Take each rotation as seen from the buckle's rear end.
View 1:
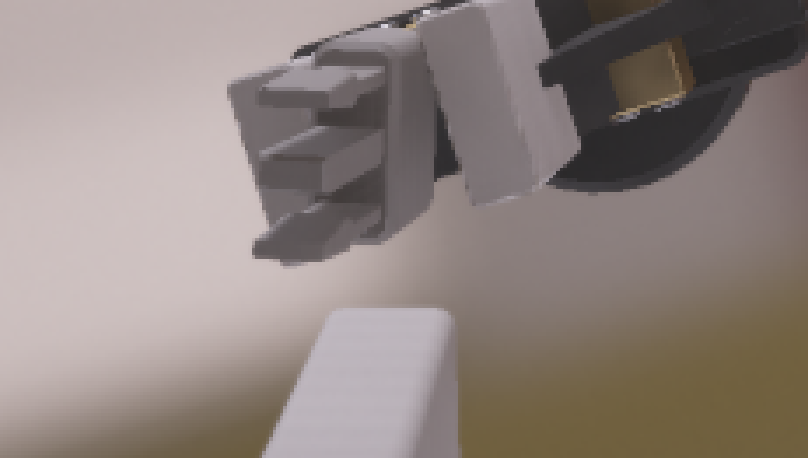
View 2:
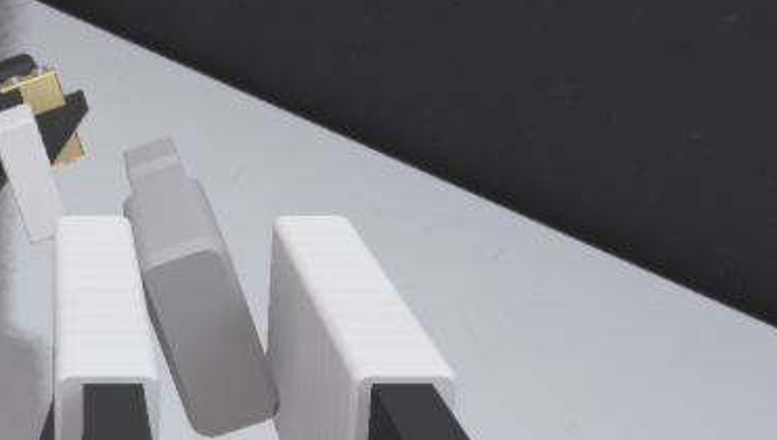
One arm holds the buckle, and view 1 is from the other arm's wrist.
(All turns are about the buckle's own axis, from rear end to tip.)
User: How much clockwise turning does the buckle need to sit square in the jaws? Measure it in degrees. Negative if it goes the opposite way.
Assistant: 20

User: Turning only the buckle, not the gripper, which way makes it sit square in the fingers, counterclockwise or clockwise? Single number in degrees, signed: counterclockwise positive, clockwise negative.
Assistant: -20

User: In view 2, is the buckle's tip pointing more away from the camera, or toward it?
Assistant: away
